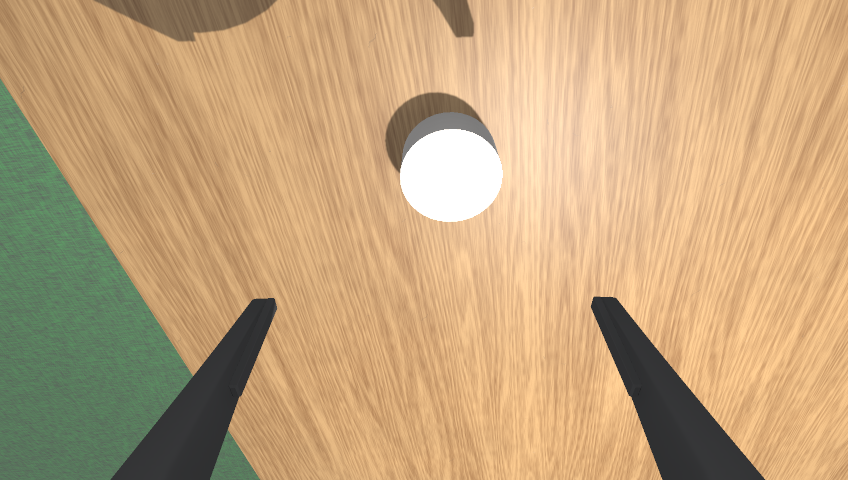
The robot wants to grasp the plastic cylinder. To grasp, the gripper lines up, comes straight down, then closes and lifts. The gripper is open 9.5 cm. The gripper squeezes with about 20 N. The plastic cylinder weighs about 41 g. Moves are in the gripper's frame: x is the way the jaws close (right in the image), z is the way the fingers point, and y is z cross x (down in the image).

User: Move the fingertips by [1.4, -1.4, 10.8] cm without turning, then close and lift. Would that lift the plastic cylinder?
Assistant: No

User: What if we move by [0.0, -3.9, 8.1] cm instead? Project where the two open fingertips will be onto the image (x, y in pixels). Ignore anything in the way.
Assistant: [313, 94] and [550, 91]

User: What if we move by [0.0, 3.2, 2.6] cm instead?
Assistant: [311, 317] and [555, 316]

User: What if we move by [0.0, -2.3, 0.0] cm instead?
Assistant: [259, 238] and [608, 236]

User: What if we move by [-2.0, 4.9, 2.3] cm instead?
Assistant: [267, 354] and [500, 353]

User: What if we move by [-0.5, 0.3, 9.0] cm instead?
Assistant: [321, 179] and [523, 177]

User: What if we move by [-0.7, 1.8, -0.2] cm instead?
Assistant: [265, 348] and [561, 347]

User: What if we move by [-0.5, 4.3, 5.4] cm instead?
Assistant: [317, 293] and [526, 292]

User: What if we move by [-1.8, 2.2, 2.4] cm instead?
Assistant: [258, 303] and [512, 302]
